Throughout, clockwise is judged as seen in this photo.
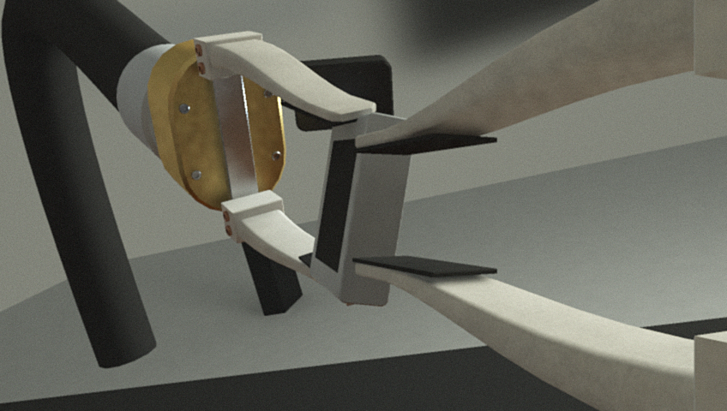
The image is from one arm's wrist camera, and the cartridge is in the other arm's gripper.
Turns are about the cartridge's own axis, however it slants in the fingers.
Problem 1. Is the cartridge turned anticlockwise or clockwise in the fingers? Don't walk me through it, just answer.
Clockwise

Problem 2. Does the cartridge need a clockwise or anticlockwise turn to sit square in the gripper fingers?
Anticlockwise
